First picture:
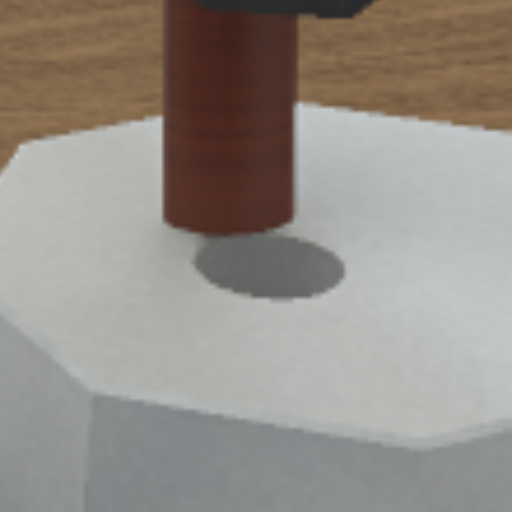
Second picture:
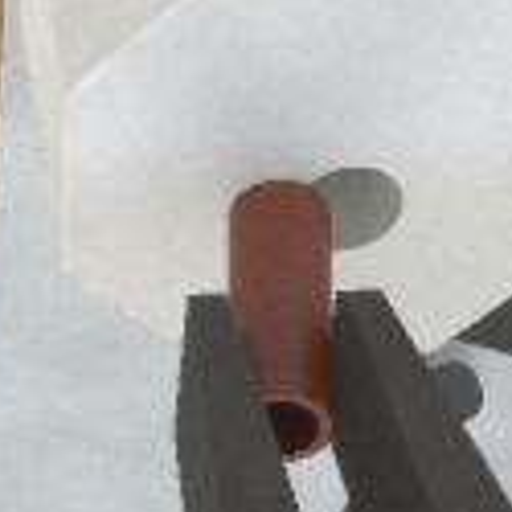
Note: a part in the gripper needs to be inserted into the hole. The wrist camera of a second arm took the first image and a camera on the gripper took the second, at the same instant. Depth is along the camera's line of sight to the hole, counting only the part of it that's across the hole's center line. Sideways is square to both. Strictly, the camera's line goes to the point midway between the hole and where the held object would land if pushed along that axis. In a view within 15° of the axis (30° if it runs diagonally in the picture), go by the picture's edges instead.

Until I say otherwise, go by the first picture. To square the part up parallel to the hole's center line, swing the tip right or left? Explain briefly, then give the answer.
Tip at [228, 216]
10 mm back along its center line: [230, 50]
If it were straight, that would be at [244, 58]
The difference has a component of 15.2 px left
At about 17.64 px/mm, that's 15.2 / 17.64 = 0.9 mm
Its rear end leans asin(0.9 / 10) = 5° that way, so its tip points right
Answer: left

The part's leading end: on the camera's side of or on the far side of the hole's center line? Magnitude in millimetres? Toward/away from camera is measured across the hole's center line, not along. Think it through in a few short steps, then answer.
The first picture: tip at [228, 216], hole at [269, 265]
The second picture: tip at [279, 217], hole at [346, 209]
Let g be the gap along the axis, d the offset away from the first picture's camera, and s the offset to the right in the first picture
s ≈ -2.7 mm
In the first picture it looks 2.7 mm out along the axis: 0.9 g + 0.43 d = 2.7
In the second picture it looks -0.8 mm out along the axis: 0.7 g - 0.56 d - 0.45 s = -0.8
Solving: g = 0.8 mm, d = 4.6 mm
Answer: 4.6 mm to the far side

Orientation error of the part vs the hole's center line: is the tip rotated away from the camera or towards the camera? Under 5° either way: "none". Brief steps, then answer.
If it were straight, the part would be seen about 65° from end-on
It's seen about 73° from end-on
Its rear end leans 73 - 65 = 8° away from the camera, so its tip points towards the camera
Answer: towards
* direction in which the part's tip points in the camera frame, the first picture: [0.07, 0.93, 0.37]
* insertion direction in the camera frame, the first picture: [0.01, 0.86, 0.51]
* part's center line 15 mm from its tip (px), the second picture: [279, 355]
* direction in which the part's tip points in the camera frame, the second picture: [0.14, -0.73, 0.67]
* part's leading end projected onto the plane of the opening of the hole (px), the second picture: [277, 210]
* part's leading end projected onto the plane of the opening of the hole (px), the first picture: [226, 228]

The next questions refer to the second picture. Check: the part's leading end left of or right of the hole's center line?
left
